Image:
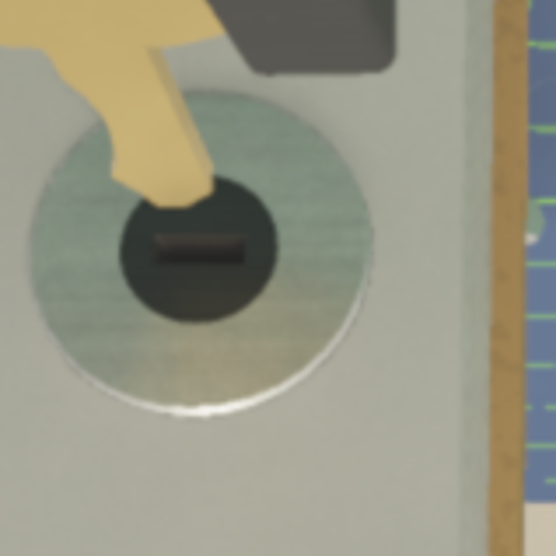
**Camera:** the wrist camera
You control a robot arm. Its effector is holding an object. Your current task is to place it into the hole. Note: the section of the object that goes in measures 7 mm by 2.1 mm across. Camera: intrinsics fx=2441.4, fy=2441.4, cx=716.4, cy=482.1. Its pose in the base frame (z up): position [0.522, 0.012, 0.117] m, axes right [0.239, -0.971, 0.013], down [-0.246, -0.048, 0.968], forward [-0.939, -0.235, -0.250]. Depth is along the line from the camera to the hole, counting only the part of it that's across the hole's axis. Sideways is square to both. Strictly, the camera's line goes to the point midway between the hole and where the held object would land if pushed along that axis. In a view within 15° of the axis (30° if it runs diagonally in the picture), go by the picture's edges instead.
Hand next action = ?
It's lined up and straight, so push it straight in.

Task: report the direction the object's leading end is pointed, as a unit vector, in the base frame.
[-0.98, -0.21, 0.00]

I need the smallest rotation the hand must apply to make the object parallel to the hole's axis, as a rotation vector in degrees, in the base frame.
[0, 0, 0]
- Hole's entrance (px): (199, 248)
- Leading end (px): (172, 193)
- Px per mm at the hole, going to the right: 12.3
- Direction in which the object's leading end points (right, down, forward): [-0.03, 0.25, 0.97]
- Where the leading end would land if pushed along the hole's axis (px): (200, 246)
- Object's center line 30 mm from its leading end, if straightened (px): (87, 25)
